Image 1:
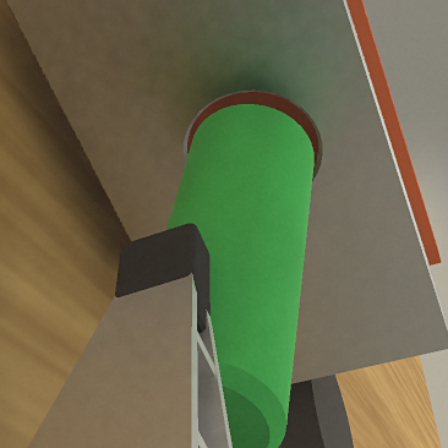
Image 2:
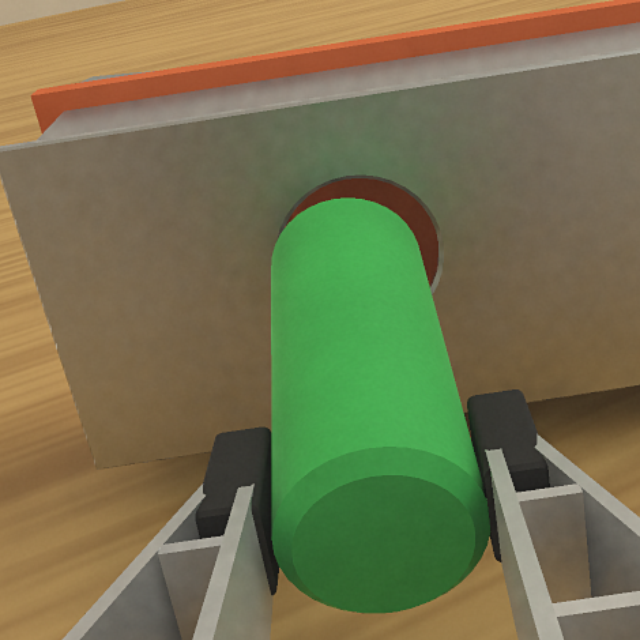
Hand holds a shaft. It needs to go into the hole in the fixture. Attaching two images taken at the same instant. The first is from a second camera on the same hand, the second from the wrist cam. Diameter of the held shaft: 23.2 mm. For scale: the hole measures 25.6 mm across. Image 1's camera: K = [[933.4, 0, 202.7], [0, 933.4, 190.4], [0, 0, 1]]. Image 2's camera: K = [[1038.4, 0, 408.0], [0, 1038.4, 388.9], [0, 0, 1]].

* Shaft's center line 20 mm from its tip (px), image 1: [240, 216]
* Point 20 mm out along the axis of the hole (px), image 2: [364, 307]
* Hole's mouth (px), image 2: [360, 257]
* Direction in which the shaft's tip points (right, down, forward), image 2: [-0.11, -0.55, 0.83]
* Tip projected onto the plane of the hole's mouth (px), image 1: [253, 141]
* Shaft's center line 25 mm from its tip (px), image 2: [357, 345]
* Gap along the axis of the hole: 4 mm
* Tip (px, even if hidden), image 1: [253, 151]
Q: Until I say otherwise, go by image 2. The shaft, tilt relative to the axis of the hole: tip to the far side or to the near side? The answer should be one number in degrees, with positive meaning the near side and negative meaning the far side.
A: 6
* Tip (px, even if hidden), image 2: [346, 262]
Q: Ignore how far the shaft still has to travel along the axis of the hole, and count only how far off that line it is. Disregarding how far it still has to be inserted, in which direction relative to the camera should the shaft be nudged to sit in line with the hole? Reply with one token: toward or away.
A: away
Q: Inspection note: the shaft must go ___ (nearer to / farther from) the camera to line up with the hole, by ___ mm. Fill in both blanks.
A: Farther from, 1 mm
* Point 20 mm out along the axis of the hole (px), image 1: [250, 211]
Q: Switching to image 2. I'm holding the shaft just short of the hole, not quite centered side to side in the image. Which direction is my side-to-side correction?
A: Rightward.
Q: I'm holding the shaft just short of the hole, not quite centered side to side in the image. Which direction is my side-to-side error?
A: Leftward.
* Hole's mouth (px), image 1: [252, 152]
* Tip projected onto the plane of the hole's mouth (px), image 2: [345, 254]
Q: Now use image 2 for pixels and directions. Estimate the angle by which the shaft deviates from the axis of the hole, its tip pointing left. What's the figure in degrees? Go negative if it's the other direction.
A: 2
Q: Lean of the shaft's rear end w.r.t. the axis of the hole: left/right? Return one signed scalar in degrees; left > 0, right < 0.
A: -2
